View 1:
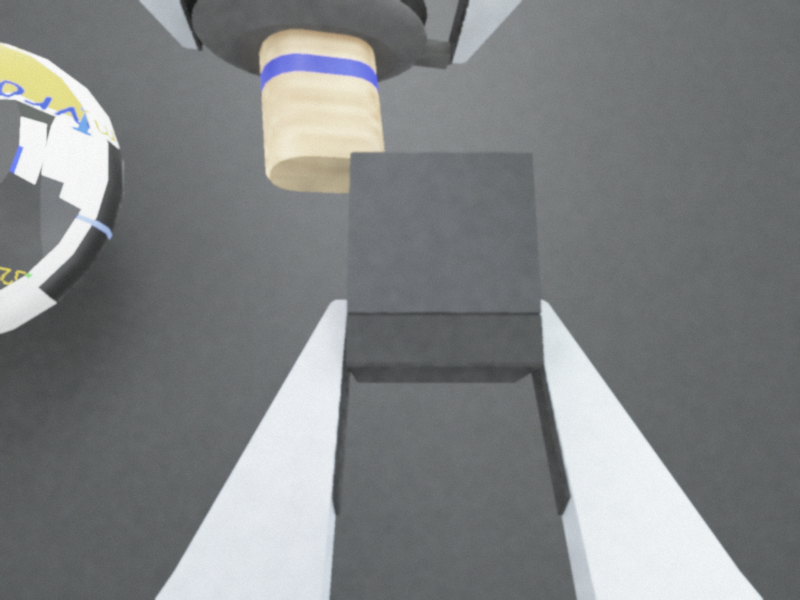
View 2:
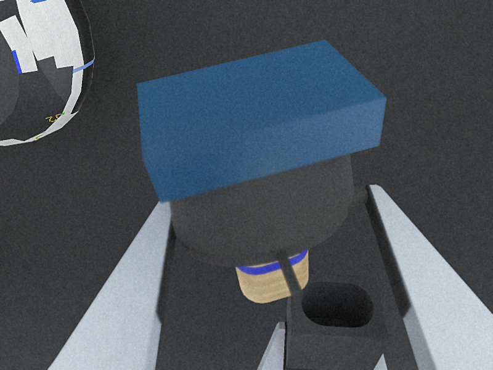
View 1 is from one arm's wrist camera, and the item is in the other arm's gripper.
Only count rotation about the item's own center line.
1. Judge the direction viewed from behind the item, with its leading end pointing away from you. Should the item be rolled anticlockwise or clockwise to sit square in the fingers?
Clockwise

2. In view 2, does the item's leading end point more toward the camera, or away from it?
Away
